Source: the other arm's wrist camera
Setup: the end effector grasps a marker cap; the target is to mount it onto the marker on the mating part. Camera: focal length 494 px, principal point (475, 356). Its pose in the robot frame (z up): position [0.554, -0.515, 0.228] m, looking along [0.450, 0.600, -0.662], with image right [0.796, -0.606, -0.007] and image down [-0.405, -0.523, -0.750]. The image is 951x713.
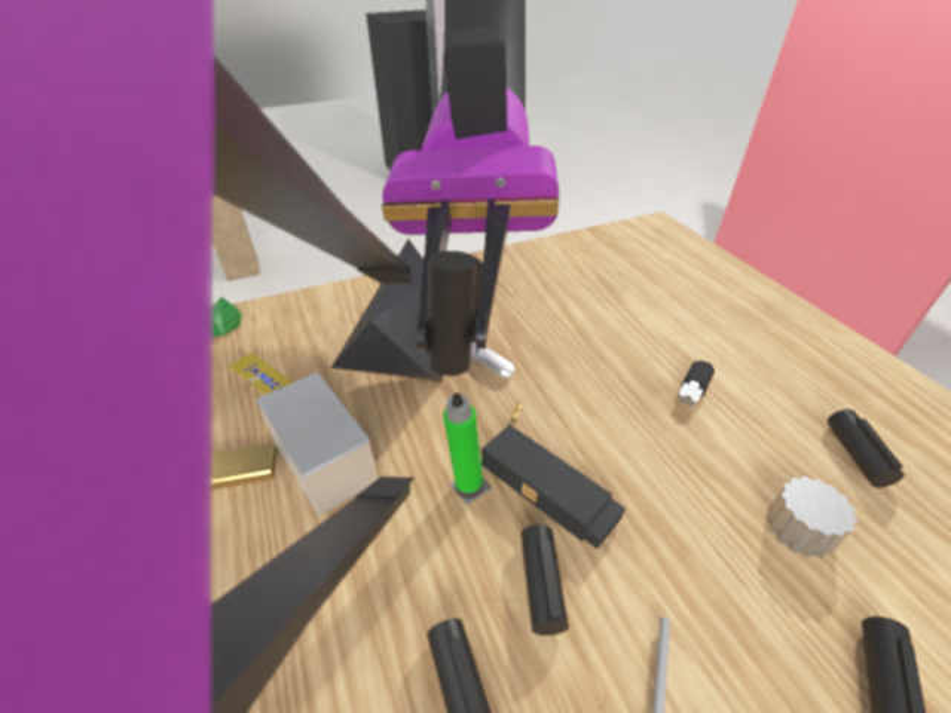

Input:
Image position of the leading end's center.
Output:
(450, 363)

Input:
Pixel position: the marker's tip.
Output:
(456, 395)

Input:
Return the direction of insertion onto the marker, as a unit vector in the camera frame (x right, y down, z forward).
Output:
[0.07, 0.72, 0.69]

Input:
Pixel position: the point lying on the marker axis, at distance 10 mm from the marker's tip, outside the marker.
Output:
(454, 381)

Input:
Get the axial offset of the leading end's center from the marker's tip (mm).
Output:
31 mm

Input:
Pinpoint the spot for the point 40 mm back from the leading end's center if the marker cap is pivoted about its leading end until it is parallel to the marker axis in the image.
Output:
(438, 285)

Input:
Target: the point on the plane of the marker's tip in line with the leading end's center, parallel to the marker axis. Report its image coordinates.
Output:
(457, 411)

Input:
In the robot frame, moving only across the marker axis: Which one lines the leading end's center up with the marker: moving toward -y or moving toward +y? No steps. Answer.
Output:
+y

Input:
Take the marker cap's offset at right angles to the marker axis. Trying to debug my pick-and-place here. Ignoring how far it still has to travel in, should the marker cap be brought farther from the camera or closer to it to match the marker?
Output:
Farther

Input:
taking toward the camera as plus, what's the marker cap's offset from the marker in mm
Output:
+10 mm

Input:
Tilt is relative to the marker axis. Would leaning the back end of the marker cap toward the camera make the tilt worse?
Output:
No

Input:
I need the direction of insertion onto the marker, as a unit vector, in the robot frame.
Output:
[0.08, 0.00, -1.00]

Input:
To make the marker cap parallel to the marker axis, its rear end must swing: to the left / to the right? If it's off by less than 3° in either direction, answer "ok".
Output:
left

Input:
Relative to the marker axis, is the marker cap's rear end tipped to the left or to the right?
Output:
right

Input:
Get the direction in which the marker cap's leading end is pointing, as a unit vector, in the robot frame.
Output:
[-0.10, -0.04, -0.99]

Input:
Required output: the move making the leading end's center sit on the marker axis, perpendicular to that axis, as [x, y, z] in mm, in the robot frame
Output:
[5.6, 8.2, 0.4]
